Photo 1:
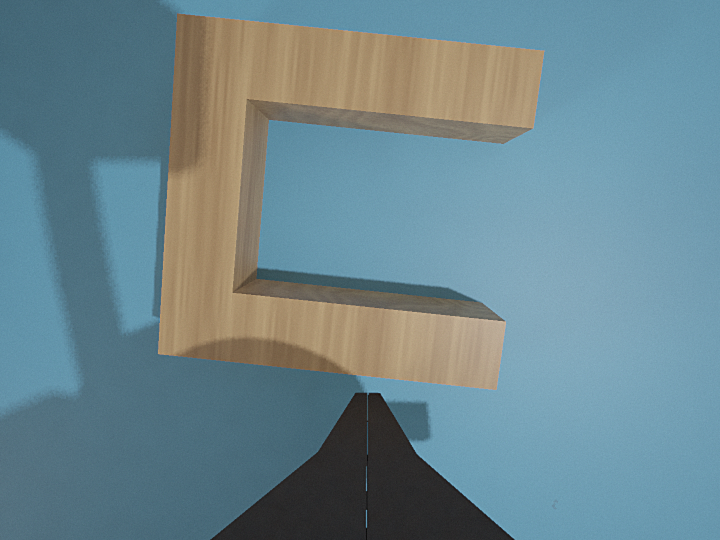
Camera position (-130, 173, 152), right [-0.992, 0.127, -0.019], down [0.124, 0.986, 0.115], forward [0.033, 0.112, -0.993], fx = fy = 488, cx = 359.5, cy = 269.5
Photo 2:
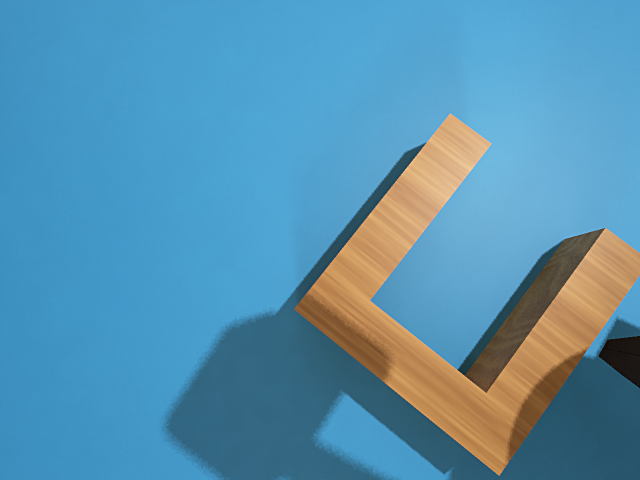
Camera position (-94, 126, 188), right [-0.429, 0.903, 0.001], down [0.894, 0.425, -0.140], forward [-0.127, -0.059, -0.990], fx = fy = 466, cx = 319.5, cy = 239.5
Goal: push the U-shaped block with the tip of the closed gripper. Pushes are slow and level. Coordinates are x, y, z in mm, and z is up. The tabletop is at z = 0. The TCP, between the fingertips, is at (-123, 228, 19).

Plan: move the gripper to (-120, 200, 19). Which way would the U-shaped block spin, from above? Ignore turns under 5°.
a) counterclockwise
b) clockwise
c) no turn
c

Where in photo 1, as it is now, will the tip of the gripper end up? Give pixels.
(345, 315)

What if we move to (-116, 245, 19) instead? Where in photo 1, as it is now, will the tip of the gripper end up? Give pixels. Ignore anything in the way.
(351, 469)
